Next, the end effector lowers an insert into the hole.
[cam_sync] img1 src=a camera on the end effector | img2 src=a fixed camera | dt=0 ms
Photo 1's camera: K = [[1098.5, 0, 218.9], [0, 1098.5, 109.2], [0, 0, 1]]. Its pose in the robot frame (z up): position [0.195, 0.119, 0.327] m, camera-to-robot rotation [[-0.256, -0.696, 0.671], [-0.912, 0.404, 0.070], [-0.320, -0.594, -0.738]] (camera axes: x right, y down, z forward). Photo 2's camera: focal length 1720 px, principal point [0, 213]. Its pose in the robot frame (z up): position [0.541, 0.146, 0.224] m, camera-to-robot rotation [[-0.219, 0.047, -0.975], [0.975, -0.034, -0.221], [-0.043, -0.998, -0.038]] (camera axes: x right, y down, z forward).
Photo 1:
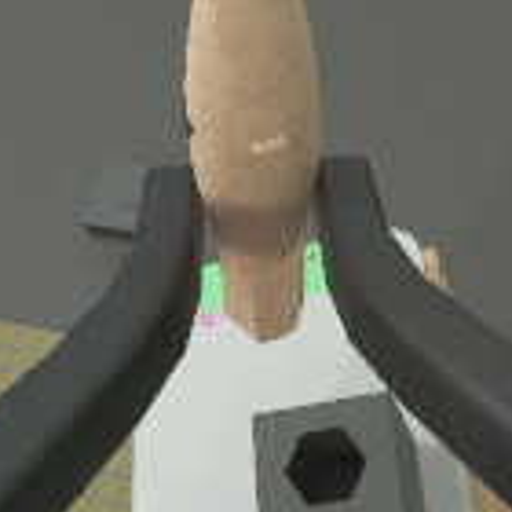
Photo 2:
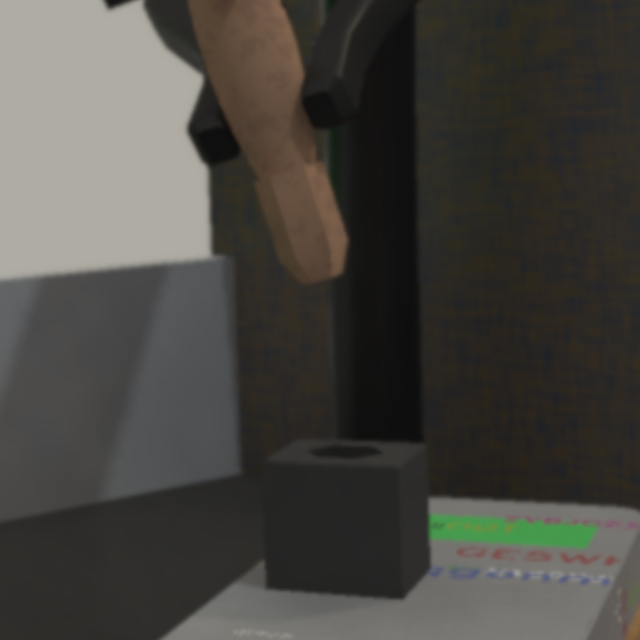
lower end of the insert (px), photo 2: [322, 278]
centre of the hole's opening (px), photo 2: [345, 451]

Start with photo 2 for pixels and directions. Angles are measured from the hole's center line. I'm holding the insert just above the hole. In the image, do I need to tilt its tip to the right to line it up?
No
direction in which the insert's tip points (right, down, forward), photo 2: [0.30, 0.95, -0.02]
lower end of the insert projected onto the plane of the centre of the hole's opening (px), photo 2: [329, 461]
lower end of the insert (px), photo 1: [266, 323]
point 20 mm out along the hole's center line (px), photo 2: [340, 327]
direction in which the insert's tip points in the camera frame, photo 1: [0.07, 0.68, 0.73]

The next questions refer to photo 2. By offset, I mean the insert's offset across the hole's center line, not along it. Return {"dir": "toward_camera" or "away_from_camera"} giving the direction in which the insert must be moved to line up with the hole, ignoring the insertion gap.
{"dir": "away_from_camera"}

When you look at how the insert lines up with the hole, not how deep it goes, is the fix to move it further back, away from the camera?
Yes
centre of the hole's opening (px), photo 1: [325, 465]
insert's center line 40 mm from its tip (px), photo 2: [243, 32]
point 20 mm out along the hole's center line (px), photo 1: [288, 412]

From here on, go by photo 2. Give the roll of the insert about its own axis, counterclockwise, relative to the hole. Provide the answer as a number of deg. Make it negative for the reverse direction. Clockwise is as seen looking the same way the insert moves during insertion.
+15
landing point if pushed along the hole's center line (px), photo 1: [321, 408]

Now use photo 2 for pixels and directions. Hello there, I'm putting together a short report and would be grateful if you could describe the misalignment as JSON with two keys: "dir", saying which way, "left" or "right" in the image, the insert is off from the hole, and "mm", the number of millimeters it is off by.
{"dir": "left", "mm": 2.5}
